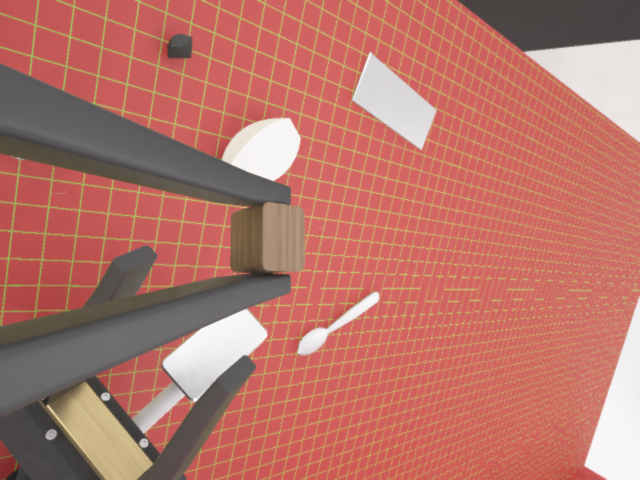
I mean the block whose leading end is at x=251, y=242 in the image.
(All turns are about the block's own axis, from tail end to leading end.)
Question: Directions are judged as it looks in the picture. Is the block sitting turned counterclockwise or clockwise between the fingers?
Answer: Clockwise
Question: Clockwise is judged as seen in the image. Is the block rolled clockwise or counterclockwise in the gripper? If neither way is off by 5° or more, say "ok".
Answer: ok
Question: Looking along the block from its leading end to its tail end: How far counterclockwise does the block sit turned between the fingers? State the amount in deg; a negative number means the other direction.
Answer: 4
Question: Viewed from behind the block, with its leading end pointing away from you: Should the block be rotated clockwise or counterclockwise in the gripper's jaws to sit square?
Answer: Counterclockwise
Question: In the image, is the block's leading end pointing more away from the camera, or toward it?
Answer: Away
